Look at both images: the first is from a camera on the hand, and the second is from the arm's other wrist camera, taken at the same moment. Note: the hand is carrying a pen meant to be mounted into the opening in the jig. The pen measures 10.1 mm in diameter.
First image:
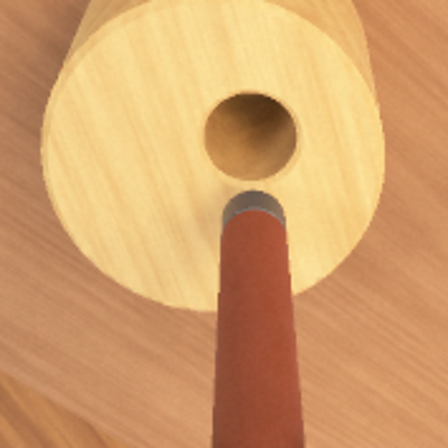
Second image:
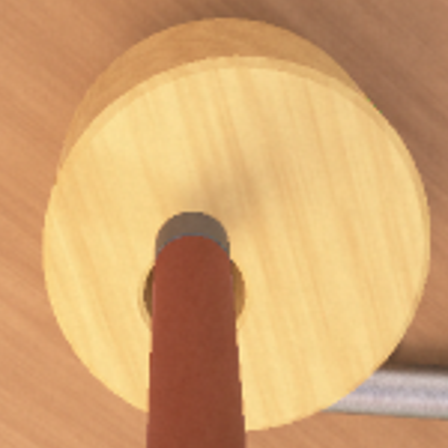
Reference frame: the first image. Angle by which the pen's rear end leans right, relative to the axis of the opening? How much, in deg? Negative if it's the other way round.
1

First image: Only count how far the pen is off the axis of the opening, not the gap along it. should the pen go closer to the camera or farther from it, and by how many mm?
closer to the camera, 9.9 mm

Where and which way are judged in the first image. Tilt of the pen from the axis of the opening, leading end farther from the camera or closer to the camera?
Farther

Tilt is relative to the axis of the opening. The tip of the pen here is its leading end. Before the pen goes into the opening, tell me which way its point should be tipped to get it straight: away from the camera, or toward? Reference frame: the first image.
Toward
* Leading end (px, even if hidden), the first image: (253, 218)
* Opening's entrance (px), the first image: (250, 140)
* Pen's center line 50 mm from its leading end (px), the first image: (257, 384)
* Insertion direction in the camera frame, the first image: [0.03, -0.63, 0.78]
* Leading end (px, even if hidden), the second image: (192, 243)
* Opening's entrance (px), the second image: (195, 296)
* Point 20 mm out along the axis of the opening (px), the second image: (200, 348)
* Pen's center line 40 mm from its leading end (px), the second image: (195, 392)
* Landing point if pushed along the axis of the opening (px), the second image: (190, 229)
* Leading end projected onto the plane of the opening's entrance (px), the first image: (254, 198)
